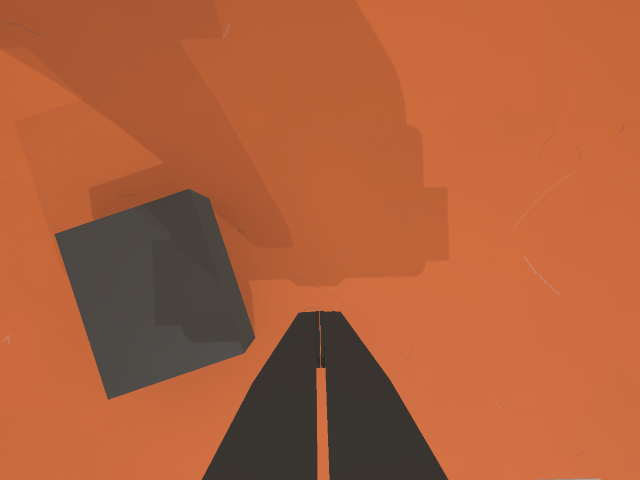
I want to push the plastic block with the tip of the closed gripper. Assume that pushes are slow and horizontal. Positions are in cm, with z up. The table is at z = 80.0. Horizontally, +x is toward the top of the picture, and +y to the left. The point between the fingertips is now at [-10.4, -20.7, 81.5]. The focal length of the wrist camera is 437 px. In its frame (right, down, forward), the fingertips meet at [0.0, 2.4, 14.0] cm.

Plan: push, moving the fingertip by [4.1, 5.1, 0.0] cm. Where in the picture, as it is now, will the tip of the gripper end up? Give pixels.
[162, 188]

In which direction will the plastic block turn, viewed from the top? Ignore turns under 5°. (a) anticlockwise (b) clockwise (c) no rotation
a

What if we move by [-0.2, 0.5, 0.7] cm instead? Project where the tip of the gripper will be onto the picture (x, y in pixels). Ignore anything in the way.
[304, 324]

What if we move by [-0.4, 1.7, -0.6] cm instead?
[268, 324]

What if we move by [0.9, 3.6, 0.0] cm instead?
[207, 286]
